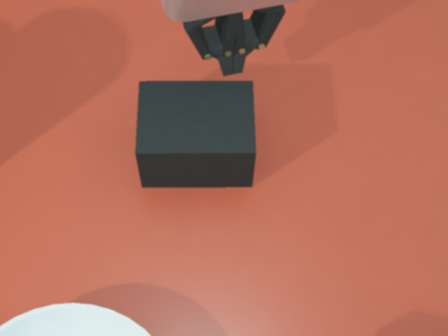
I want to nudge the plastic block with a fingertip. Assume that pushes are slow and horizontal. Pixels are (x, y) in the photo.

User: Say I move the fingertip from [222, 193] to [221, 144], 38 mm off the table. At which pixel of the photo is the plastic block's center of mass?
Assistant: [196, 135]

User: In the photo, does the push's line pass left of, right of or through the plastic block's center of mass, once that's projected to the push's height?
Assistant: Right of it

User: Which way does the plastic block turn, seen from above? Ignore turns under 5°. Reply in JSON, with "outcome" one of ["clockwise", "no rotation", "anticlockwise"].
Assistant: {"outcome": "anticlockwise"}
